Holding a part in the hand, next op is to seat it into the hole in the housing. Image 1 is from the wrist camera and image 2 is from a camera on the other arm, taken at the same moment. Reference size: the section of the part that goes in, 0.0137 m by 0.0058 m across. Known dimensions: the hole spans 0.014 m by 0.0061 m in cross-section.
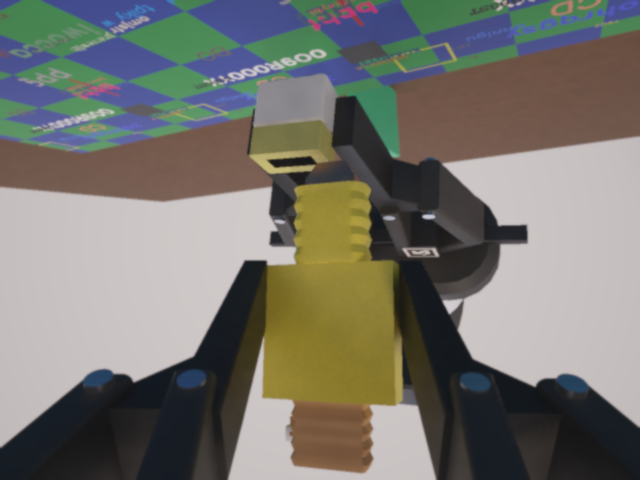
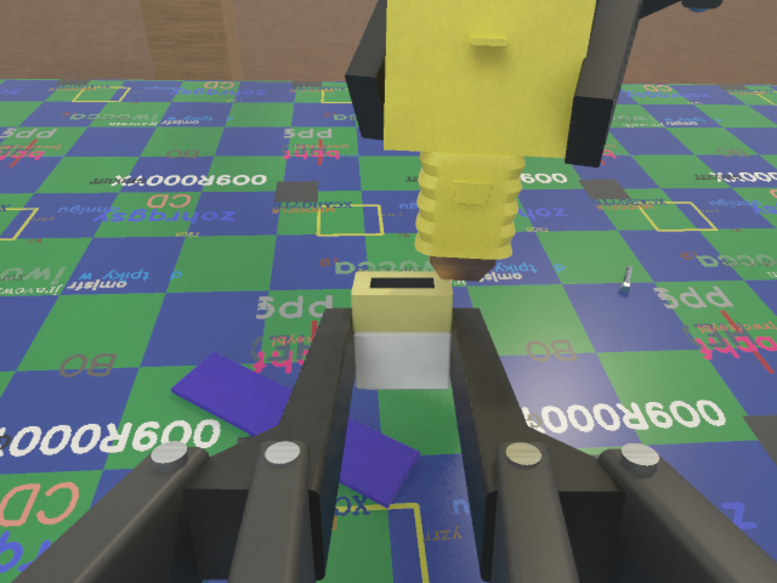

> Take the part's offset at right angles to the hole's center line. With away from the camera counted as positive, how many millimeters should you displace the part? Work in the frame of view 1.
5.0 mm
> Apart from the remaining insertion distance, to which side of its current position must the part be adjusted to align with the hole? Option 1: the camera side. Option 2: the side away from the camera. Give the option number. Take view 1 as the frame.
2
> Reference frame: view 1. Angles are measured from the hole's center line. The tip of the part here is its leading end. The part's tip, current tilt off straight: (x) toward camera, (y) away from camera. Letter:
x
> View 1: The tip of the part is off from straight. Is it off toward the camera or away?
toward
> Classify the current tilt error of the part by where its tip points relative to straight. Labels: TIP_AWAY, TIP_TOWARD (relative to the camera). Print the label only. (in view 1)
TIP_TOWARD
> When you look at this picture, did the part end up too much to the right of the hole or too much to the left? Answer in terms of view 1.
right
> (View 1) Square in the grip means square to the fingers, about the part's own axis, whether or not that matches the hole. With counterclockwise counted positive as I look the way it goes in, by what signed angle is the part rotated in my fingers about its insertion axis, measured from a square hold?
17°
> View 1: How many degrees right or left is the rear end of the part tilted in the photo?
4° right.
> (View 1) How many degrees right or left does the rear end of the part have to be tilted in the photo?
4° left.
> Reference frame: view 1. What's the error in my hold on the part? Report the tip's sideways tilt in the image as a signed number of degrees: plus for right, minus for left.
-4°
